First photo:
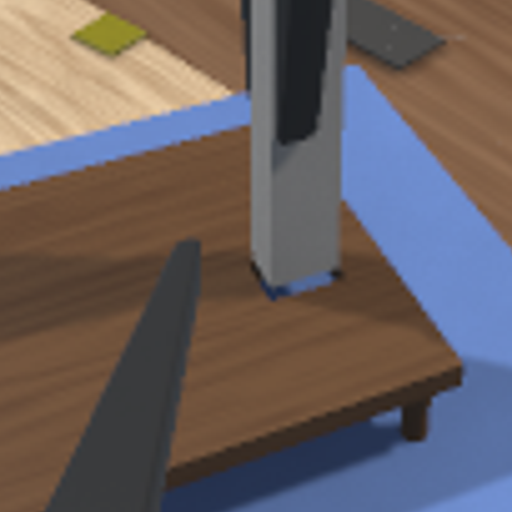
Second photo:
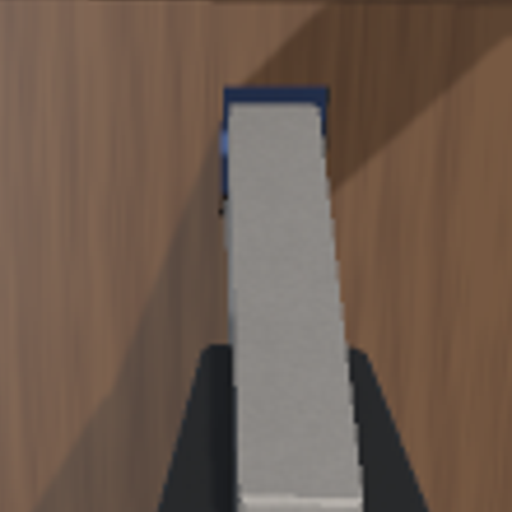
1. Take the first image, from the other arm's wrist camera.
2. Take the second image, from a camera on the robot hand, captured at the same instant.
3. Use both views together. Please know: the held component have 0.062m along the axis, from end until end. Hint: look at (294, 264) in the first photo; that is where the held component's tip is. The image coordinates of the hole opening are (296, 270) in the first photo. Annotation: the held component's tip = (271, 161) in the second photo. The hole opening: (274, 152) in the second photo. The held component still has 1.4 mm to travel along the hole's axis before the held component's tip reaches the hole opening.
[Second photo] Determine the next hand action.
It's lined up and straight, so guide it straight in.
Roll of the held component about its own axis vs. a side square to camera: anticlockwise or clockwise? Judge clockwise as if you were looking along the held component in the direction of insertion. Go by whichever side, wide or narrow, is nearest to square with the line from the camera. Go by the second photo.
clockwise
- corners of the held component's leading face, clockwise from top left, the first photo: (255, 259), (316, 241), (334, 268), (272, 287)
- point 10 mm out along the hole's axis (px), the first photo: (297, 228)
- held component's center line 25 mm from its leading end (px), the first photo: (296, 153)
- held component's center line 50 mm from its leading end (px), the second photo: (291, 471)
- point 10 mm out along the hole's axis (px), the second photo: (277, 201)
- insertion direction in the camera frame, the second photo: [0.01, -0.38, 0.93]
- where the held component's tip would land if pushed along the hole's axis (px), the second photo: (271, 154)
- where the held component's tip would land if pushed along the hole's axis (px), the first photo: (294, 270)
